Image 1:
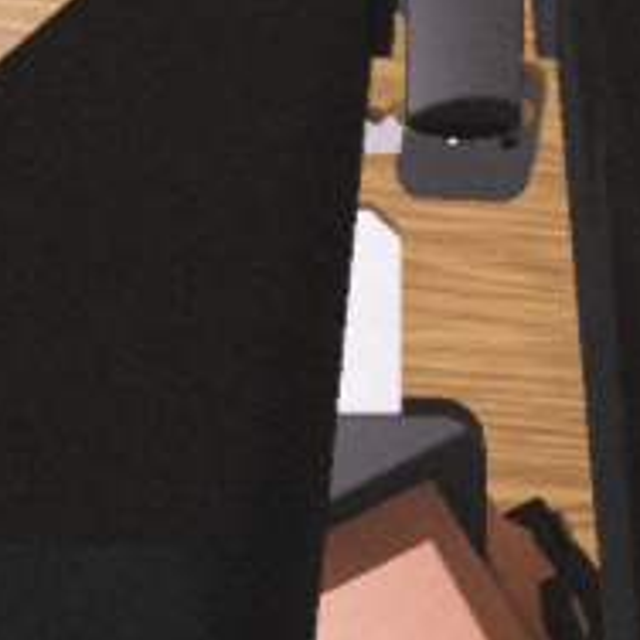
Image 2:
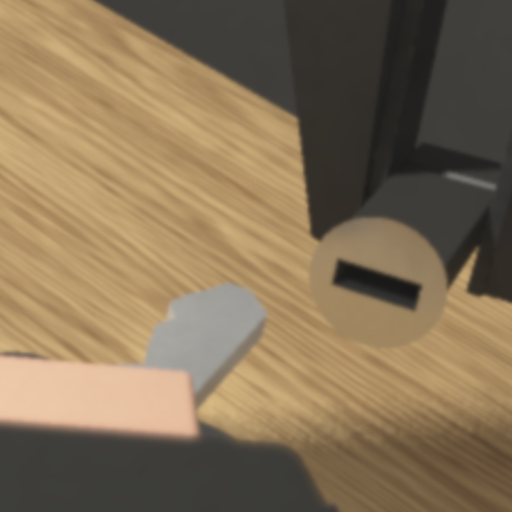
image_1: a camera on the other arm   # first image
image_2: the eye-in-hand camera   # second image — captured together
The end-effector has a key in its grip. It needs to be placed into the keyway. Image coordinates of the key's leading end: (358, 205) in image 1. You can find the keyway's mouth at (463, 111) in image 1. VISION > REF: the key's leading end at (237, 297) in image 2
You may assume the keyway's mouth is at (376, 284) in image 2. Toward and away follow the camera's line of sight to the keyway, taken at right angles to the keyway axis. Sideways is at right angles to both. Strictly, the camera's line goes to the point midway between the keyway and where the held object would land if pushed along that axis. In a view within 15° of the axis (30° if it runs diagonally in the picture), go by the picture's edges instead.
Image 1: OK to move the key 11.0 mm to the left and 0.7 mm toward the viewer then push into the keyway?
Not yet. That move goes the wrong way. Shift the key 11.0 mm to the right and 0.7 mm toward the viewer. Then guide it straight in.
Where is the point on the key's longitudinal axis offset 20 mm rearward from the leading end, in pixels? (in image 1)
(359, 380)
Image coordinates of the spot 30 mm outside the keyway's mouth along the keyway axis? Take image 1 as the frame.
(462, 377)
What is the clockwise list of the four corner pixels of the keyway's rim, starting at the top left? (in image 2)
(337, 257), (423, 284), (415, 311), (331, 284)
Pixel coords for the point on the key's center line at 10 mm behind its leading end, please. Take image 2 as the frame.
(194, 342)
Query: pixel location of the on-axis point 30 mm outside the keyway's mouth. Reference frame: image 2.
(262, 428)
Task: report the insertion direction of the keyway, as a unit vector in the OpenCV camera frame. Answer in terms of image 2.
[0.50, -0.53, 0.69]
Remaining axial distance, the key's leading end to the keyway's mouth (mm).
10.7 mm
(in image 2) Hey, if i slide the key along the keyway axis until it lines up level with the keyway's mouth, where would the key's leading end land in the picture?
(278, 255)
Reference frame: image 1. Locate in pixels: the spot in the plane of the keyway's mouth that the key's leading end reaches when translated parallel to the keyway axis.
(357, 109)
